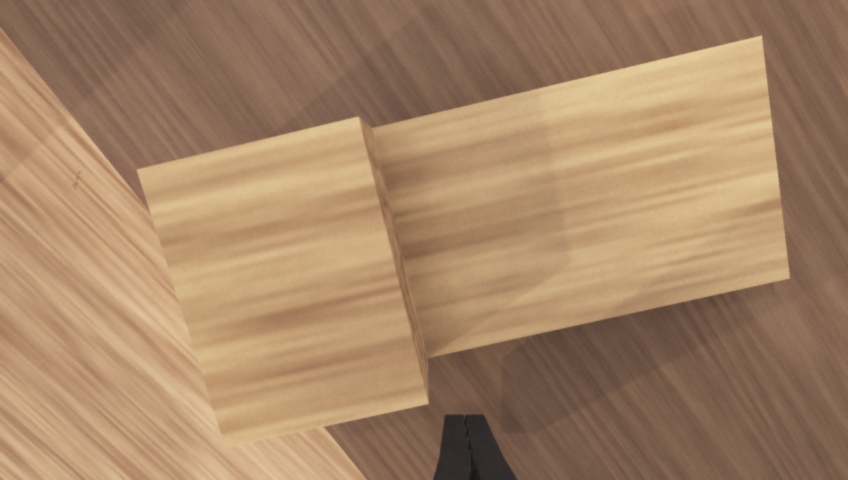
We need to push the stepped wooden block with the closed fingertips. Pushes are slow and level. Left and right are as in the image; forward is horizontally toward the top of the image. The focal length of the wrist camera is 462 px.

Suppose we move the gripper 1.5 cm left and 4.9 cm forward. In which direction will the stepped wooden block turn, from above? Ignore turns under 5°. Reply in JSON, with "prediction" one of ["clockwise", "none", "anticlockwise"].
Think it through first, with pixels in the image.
The push goes from (464, 454) to (402, 264).
In the image, it goes mostly up.
The center of mass is at (445, 235).
The push's line passes left of the center of mass.
Pushing up, left of the center of mass, turns it clockwise.
Answer: {"prediction": "clockwise"}

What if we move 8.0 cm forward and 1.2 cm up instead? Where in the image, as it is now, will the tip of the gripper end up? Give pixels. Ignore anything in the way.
(474, 121)
